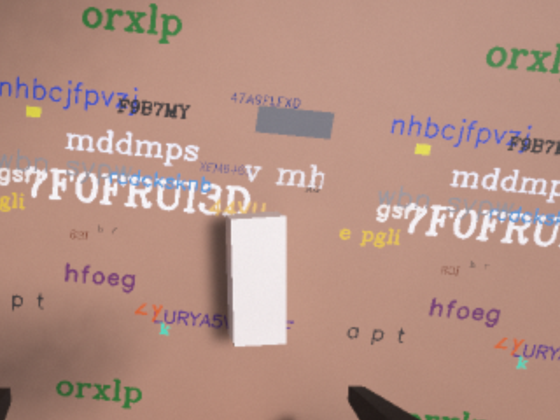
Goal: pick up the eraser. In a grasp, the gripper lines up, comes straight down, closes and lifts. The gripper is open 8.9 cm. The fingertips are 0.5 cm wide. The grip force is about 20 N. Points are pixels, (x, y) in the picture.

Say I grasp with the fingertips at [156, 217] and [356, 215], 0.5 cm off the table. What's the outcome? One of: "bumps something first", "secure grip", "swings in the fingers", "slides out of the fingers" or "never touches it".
secure grip
